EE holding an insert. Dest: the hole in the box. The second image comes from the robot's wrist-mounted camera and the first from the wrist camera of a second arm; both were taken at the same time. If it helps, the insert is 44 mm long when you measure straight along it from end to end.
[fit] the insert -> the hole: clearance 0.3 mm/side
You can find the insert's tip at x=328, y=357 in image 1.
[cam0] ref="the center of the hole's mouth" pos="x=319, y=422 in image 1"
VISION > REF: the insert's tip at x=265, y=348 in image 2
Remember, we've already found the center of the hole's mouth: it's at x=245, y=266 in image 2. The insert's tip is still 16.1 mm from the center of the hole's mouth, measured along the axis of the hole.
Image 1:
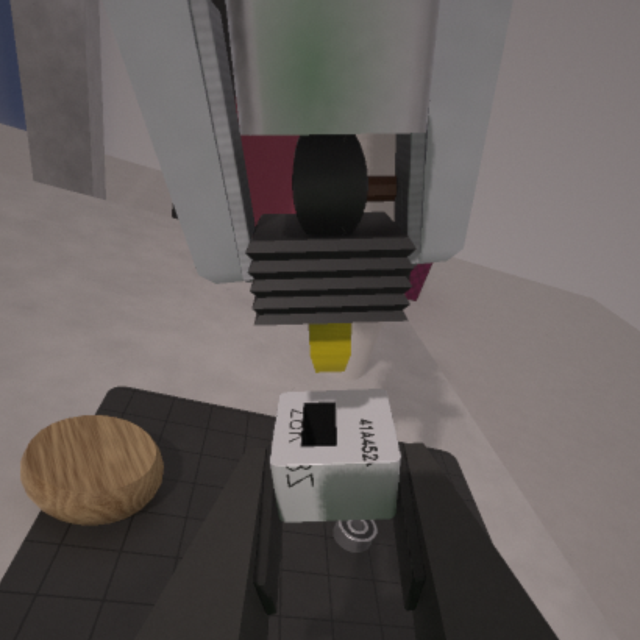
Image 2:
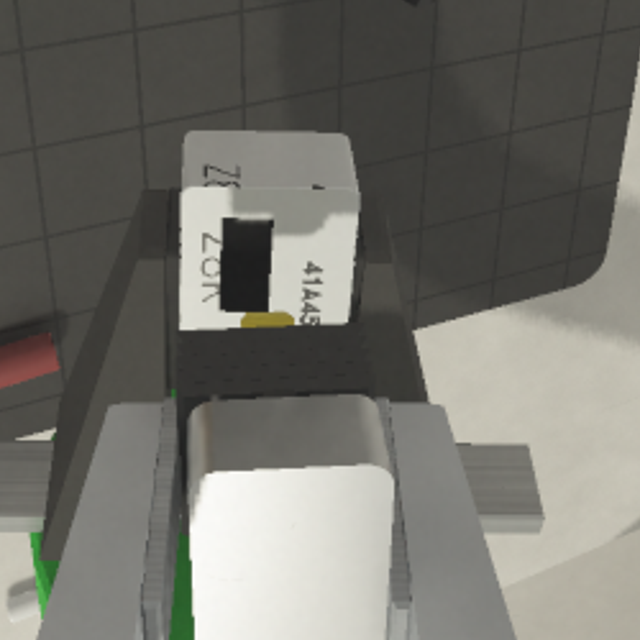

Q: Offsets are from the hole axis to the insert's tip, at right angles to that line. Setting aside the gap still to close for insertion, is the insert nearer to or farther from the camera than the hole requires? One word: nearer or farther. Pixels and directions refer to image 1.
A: nearer
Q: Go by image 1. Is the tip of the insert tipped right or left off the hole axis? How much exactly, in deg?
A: 2° left
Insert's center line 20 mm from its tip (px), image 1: x=326, y=239
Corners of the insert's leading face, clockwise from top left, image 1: x=313, y=345, x=339, y=344, x=344, y=371, x=315, y=372
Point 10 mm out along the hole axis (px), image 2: x=247, y=308
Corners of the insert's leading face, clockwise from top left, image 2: x=246, y=312, x=284, y=311, x=284, y=382, x=247, y=384
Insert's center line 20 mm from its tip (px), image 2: x=275, y=451
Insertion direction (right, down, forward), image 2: [-0.04, -0.48, 0.88]
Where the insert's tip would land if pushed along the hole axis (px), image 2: x=262, y=277
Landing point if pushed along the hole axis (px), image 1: x=330, y=427
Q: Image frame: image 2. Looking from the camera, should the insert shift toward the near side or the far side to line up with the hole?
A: Near side
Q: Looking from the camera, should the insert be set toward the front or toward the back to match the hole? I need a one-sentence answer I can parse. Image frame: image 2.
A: It should be set toward the front.
